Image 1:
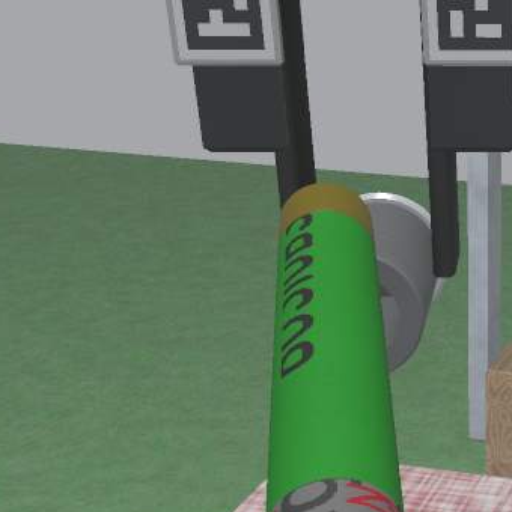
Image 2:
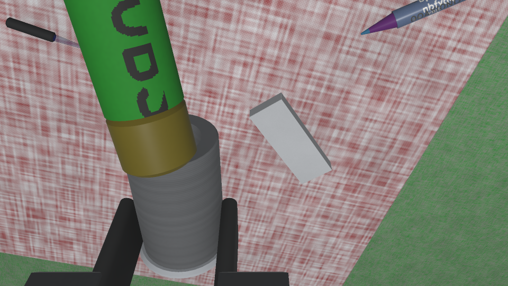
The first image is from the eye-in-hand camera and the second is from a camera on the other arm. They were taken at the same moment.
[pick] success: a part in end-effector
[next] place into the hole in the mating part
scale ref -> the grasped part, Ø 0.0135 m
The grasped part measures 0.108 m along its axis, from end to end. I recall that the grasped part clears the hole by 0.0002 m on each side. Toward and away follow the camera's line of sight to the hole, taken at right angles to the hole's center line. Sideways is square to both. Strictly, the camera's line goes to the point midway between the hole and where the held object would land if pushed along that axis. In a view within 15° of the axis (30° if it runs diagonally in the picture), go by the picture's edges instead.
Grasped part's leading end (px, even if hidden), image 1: [326, 222]
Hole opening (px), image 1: [356, 317]
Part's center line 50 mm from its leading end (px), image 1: [332, 408]
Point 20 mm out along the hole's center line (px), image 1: [335, 363]
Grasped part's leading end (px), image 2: [161, 161]
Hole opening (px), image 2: [170, 137]
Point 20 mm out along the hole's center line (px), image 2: [158, 53]
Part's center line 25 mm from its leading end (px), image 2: [118, 18]
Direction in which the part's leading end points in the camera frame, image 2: [0.16, 0.89, 0.42]
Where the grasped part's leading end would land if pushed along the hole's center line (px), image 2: [166, 189]
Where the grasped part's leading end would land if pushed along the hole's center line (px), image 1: [334, 211]
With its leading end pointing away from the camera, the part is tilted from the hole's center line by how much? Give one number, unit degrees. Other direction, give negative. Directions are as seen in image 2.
-12
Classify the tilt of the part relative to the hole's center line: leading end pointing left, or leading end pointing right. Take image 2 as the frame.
Right
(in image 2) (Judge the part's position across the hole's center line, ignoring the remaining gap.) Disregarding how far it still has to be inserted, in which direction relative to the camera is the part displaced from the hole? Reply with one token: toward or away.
toward
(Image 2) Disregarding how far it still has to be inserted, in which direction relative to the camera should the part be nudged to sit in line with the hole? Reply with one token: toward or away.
away
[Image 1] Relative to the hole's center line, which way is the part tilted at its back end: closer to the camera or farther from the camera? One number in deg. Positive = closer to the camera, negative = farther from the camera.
-4
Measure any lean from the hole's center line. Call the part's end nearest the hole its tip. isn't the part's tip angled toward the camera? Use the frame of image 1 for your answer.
yes
